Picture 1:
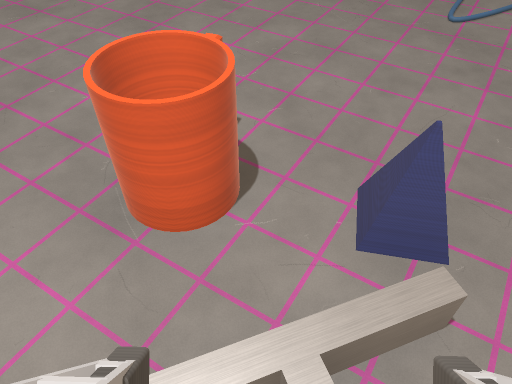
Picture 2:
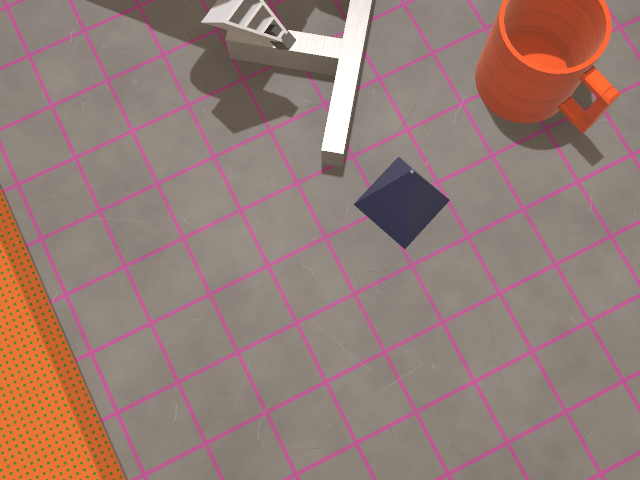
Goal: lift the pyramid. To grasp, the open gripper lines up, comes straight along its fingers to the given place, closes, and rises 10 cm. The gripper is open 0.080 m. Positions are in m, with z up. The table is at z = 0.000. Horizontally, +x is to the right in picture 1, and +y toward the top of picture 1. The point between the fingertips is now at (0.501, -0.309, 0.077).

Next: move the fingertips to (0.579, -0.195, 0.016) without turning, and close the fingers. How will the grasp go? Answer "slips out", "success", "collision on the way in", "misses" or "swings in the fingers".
success

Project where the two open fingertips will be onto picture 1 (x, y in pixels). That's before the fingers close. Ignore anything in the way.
(335, 215) and (472, 218)
